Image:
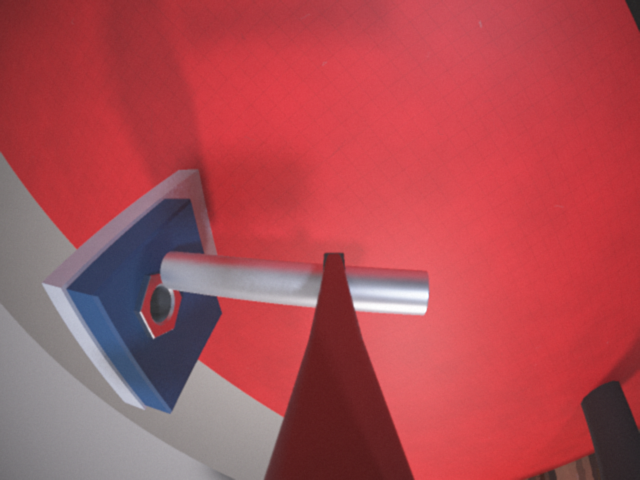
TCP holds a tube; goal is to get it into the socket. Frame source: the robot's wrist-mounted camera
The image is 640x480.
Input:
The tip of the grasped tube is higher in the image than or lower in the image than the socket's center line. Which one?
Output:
Higher
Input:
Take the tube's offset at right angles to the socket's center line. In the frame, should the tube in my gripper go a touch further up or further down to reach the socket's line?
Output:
down
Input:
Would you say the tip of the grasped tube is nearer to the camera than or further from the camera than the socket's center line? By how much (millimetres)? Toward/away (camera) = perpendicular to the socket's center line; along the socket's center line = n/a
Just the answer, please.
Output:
Nearer, 6.7 mm
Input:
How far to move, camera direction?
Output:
6.7 mm away from the camera.
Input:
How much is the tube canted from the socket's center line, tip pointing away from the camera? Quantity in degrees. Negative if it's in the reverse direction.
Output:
0
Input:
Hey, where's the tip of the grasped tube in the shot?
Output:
(171, 270)
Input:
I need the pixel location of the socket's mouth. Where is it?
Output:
(162, 304)
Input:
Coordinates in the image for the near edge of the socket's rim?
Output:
(151, 303)
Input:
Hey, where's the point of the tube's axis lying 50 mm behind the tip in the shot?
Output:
(258, 280)
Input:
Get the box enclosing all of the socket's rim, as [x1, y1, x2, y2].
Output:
[151, 285, 173, 322]
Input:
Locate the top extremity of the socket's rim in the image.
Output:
(164, 285)
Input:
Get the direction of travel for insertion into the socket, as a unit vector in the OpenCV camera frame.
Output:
[-0.99, -0.06, 0.12]
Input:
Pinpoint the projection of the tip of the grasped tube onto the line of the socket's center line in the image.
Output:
(174, 306)
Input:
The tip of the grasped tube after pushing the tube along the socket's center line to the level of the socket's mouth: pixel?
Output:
(159, 268)
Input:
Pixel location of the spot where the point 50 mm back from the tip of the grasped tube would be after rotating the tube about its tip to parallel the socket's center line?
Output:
(258, 279)
